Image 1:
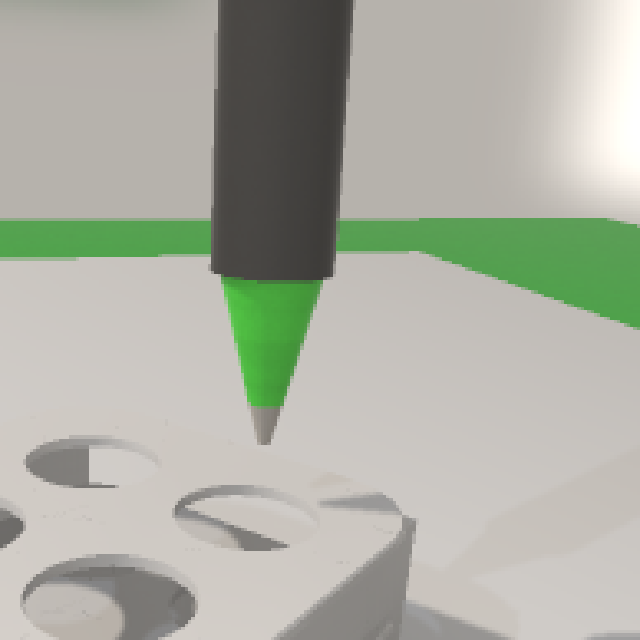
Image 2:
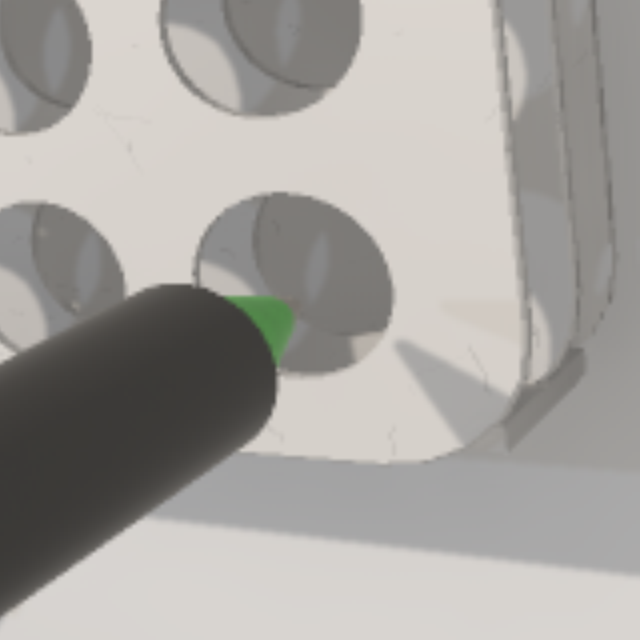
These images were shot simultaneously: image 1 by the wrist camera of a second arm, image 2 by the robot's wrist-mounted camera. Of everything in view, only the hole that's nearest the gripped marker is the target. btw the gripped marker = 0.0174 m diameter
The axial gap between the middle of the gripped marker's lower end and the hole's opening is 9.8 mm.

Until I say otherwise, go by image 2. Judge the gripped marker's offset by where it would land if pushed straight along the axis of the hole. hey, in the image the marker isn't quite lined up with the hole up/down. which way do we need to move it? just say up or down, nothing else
down
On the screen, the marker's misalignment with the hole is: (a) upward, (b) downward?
(a) upward
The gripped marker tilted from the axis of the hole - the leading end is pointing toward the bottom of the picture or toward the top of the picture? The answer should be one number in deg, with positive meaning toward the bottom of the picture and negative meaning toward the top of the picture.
3
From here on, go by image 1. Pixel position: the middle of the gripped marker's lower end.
(263, 443)
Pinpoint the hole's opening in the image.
(246, 515)
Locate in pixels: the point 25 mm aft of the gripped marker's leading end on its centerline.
(272, 275)
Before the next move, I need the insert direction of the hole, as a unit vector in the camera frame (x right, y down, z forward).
[-0.06, 0.93, 0.37]
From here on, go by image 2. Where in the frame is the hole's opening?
(288, 286)
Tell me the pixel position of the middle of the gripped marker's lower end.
(293, 304)
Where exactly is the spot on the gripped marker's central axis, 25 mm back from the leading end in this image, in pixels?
(188, 368)
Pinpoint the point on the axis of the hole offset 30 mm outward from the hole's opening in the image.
(162, 369)
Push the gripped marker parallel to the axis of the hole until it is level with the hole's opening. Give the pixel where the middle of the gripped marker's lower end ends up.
(331, 279)
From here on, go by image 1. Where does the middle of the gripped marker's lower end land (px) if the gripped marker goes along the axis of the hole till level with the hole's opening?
(259, 503)
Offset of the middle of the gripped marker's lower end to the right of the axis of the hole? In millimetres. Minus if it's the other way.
1.7
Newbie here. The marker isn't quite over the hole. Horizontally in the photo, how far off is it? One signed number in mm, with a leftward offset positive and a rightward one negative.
-1.7 mm
